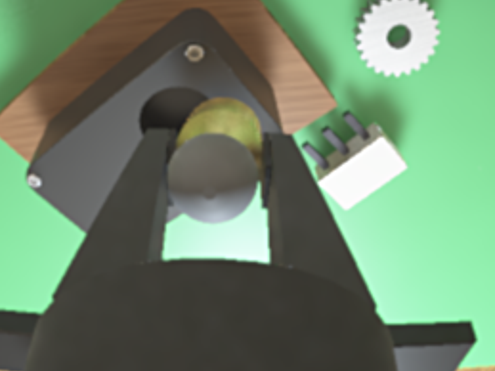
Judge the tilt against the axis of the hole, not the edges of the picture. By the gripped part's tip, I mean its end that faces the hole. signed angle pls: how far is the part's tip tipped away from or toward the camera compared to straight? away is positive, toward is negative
+18.7°
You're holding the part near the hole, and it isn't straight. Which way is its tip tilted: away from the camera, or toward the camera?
away
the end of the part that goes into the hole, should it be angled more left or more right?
left
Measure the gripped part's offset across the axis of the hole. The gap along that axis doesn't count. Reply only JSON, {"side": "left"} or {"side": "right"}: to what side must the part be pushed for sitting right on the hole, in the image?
{"side": "left"}
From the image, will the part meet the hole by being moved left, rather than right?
Yes
